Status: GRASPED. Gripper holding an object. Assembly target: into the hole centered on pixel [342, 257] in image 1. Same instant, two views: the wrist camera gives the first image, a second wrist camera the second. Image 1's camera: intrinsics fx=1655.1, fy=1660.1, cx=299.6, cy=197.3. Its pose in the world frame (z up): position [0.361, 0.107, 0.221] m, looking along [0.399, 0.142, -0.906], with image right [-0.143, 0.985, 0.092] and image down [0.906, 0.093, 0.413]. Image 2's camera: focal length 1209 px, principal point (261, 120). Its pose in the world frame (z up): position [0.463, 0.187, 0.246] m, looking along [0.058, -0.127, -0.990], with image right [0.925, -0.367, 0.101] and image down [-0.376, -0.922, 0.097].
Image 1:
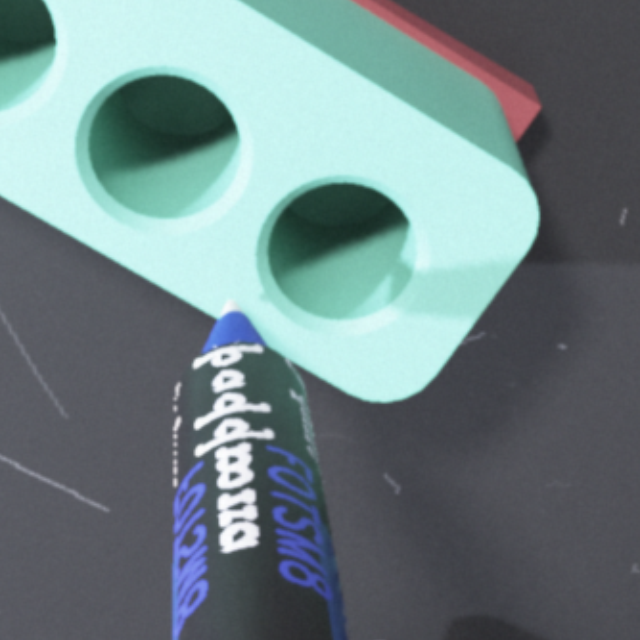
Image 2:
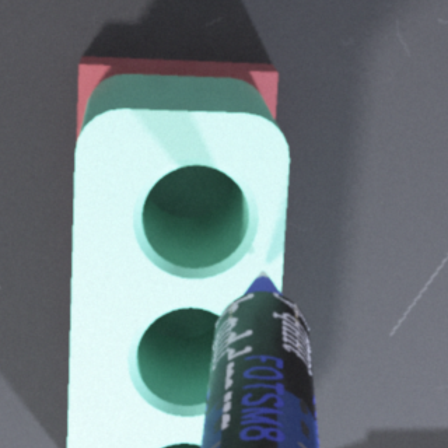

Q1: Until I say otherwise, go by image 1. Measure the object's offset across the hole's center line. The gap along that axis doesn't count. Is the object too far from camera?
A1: Yes

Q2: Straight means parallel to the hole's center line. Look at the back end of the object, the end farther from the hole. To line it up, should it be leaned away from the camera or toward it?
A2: Away

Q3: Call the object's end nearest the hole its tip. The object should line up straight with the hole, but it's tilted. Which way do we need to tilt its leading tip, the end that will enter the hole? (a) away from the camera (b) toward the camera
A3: b

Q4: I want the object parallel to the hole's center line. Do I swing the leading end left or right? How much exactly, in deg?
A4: right, 4°

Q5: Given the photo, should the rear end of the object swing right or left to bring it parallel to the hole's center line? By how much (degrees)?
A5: left, 4°

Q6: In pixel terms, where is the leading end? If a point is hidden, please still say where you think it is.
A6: (232, 305)

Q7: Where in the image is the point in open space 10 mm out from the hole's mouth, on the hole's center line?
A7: (344, 287)

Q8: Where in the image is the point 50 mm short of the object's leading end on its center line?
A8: (246, 467)

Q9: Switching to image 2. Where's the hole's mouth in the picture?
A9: (196, 219)

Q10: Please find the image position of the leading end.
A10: (263, 274)

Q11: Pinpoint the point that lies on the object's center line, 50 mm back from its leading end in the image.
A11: (261, 377)

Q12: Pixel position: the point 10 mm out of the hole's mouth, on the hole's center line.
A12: (198, 235)

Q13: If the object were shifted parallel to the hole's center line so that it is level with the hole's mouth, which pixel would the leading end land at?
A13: (261, 269)

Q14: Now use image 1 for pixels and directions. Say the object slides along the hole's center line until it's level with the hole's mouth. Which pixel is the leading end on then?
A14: (232, 296)

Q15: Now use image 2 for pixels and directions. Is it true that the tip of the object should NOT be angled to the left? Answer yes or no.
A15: no

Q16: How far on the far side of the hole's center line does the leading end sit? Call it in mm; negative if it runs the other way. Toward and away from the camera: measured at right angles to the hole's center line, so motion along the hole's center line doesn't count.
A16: 12.7

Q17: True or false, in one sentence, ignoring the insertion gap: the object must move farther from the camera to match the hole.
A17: False, it must not move farther from the camera.
